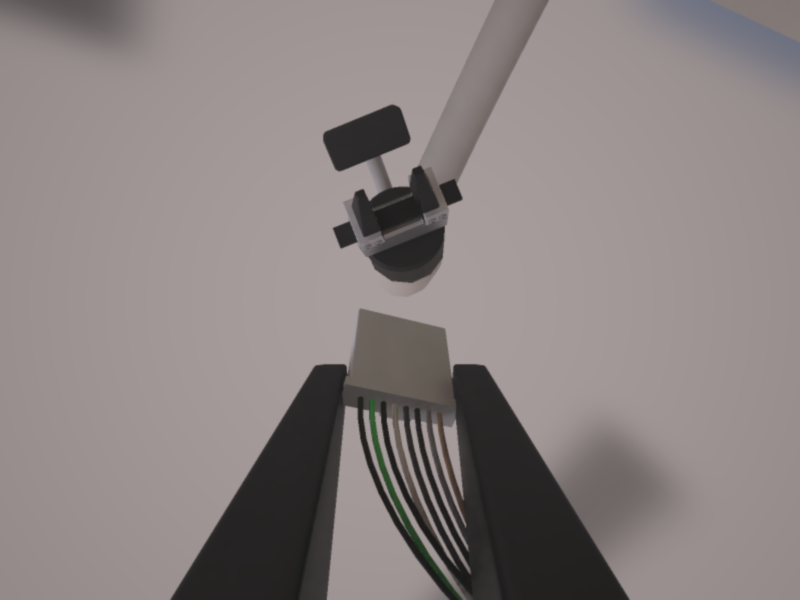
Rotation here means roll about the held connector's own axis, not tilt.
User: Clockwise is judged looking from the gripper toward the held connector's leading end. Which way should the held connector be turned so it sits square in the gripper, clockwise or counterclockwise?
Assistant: counterclockwise

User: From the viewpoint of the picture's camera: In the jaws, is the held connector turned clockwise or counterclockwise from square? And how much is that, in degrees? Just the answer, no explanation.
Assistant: 16.3° clockwise
